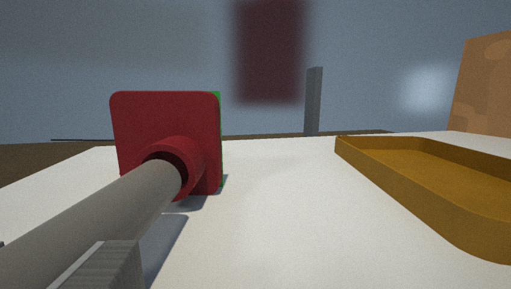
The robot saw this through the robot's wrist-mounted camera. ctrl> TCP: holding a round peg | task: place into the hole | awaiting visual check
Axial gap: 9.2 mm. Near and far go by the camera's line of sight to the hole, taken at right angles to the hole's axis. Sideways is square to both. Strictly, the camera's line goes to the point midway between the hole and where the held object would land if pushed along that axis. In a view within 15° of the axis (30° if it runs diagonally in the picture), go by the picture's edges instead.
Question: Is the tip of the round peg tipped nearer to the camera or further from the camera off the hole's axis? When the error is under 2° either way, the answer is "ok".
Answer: ok
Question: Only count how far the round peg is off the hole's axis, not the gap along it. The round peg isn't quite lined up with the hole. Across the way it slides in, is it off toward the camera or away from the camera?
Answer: toward
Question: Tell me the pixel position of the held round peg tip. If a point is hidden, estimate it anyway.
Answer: (160, 179)
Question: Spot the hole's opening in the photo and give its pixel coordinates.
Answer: (164, 174)
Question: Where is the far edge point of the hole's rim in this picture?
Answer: (147, 188)
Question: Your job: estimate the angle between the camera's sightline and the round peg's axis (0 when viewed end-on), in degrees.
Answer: 32.9°
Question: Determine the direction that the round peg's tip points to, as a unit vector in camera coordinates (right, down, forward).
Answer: [0.00, -0.22, 0.97]
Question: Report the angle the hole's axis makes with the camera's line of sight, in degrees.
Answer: 31.3°
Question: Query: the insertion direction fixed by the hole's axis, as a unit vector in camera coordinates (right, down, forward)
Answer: [0.00, -0.22, 0.97]
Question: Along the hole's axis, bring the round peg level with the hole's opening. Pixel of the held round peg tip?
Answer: (166, 174)
